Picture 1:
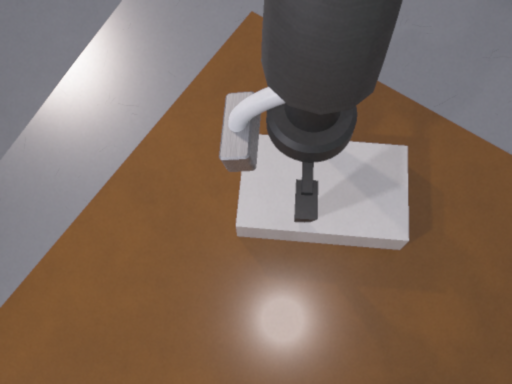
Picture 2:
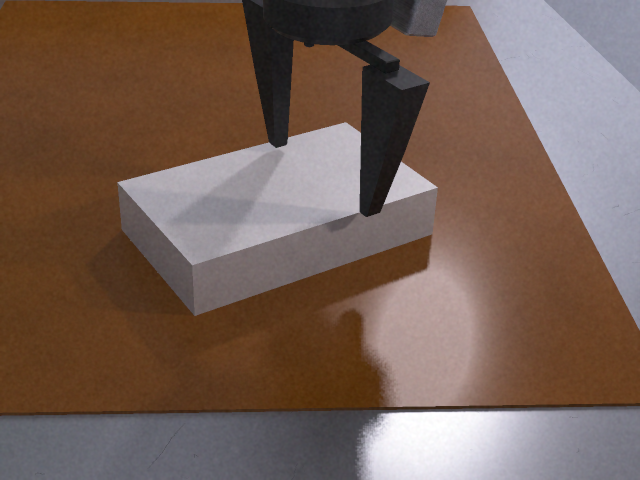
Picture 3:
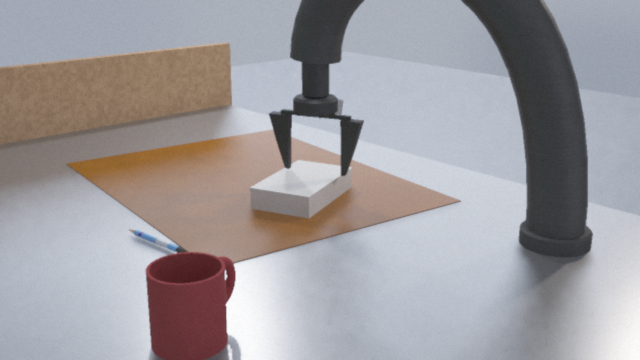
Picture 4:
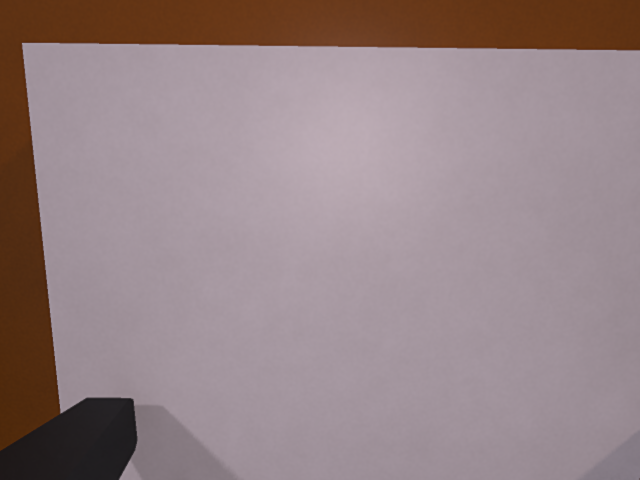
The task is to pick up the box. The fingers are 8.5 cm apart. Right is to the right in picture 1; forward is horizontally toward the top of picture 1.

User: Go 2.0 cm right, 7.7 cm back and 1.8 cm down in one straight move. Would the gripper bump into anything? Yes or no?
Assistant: Yes
